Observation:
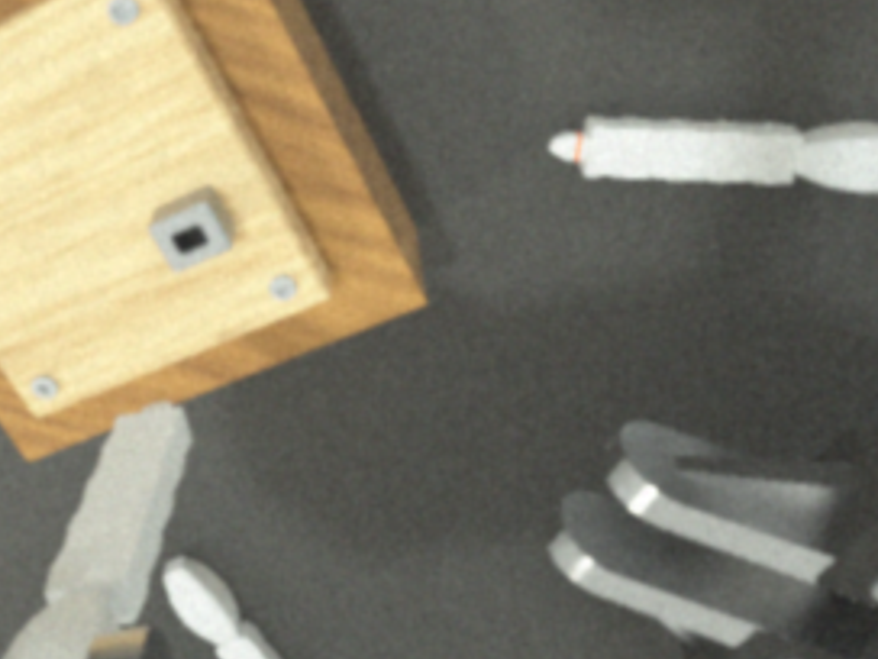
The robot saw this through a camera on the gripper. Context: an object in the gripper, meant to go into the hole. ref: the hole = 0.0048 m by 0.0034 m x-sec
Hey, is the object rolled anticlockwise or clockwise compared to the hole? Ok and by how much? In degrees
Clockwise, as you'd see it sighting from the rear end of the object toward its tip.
Can't tell exactly from this view: somewhere between 31° clockwise and 1° clockwise. I'd look again from closer, or from another side.

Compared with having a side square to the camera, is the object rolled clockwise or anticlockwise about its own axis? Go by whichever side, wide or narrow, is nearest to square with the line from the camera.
Anticlockwise

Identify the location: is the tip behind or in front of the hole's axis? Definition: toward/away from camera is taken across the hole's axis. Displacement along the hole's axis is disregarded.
Behind

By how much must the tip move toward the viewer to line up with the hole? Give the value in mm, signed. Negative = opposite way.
14.8

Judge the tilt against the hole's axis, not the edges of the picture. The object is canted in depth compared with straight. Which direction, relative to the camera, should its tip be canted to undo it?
Toward the camera

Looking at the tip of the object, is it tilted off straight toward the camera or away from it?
Away

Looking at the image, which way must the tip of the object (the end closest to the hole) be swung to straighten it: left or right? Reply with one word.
left

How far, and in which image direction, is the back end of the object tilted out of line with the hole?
4° to the left

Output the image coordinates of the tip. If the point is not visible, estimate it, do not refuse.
[162, 406]

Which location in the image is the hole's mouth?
[189, 239]

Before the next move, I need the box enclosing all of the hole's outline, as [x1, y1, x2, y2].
[169, 223, 209, 255]

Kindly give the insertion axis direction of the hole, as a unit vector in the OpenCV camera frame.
[0.09, -0.46, 0.89]

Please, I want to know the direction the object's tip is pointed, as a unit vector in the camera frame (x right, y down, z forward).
[0.13, -0.37, 0.92]

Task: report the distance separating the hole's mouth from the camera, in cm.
15.6 cm

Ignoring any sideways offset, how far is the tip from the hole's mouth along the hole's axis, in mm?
20.2 mm

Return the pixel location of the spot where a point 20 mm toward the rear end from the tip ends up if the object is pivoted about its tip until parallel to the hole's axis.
[138, 507]

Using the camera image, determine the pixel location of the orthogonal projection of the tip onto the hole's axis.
[171, 311]

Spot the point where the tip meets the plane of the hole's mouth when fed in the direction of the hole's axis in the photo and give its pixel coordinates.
[180, 326]
